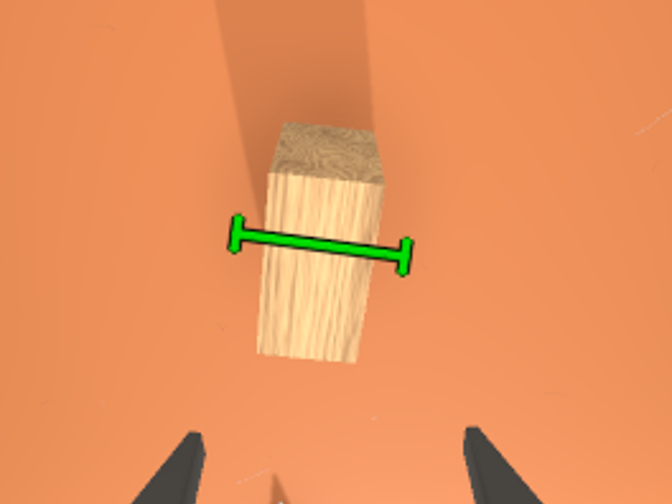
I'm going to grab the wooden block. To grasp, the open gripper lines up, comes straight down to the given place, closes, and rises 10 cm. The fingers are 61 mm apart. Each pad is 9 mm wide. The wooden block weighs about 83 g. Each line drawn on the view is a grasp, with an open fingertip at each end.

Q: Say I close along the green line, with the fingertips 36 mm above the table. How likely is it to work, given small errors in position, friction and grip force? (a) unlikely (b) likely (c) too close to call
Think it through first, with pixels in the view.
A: Open fingertips: (236, 233) and (404, 256)
Way in: clear.
The fingers overlap it by 21 mm from their tips.
Width at the pads: 35 mm
Once gripped, the pads press on it head-on.
Weight: about 83 g
Center of mass: (318, 237), 1 mm horizontally from the middle of where it's gripped
The pads can hold that.
Answer: b
